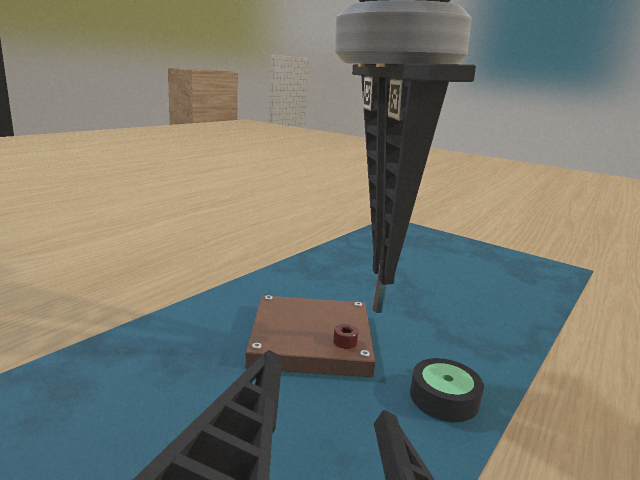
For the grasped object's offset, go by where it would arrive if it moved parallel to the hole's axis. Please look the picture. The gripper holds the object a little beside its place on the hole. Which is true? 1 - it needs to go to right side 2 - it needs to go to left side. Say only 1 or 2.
2
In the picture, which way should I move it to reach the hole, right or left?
left
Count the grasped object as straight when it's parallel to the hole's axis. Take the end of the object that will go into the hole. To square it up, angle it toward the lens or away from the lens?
Toward the lens
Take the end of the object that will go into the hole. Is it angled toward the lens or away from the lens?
Away from the lens
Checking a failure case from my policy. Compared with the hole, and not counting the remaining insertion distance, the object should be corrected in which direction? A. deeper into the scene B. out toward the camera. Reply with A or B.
B
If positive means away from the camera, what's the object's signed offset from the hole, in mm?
+6 mm
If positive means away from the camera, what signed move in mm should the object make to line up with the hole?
-6 mm
